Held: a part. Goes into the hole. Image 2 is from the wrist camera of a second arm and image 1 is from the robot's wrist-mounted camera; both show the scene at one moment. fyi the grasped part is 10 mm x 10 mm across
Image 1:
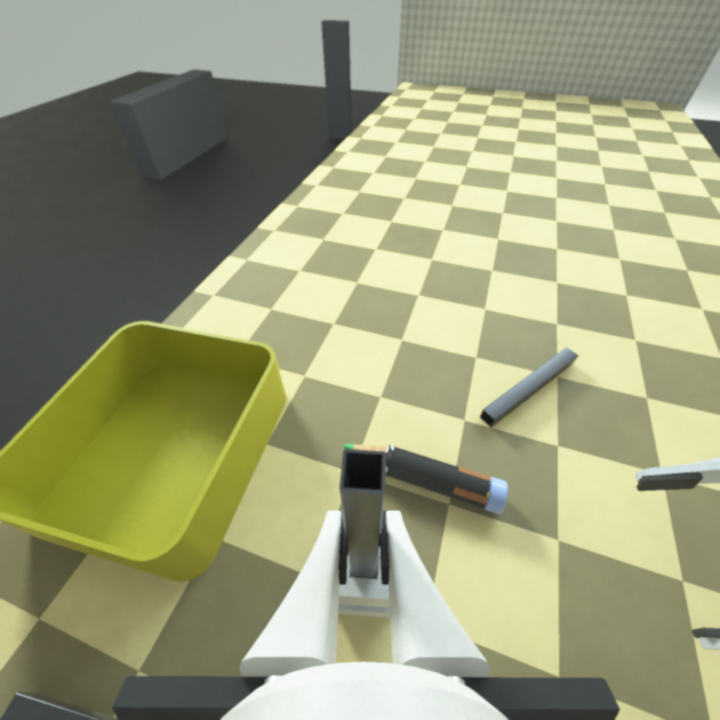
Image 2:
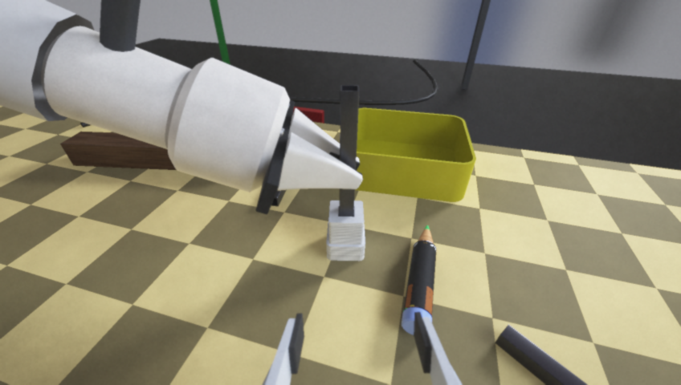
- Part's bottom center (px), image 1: [364, 562]
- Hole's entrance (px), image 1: [364, 562]
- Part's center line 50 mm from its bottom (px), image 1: [363, 522]
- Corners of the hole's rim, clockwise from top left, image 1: [351, 545], [379, 547], [378, 579], [349, 577]
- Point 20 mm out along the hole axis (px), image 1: [364, 548]
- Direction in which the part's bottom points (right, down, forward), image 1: [0.01, 0.65, 0.76]
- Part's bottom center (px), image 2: [346, 210]
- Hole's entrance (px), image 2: [346, 211]
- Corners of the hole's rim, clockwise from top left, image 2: [338, 205], [354, 206], [354, 216], [338, 216]
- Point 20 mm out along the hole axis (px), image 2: [347, 188]
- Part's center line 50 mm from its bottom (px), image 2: [348, 147]
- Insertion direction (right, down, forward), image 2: [-0.01, 0.80, 0.60]
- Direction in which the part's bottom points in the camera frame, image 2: [-0.01, 0.80, 0.60]
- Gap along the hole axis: 0.2 mm
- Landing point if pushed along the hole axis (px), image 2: [346, 211]
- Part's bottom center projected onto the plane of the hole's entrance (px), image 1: [364, 562]
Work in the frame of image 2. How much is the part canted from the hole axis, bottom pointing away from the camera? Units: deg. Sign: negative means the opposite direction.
0
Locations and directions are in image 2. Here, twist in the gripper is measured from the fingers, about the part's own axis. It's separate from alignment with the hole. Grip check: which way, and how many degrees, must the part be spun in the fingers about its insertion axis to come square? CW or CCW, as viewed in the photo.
CCW 4°
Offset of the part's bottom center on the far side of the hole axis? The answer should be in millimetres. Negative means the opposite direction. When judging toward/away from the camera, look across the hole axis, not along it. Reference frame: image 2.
0.2
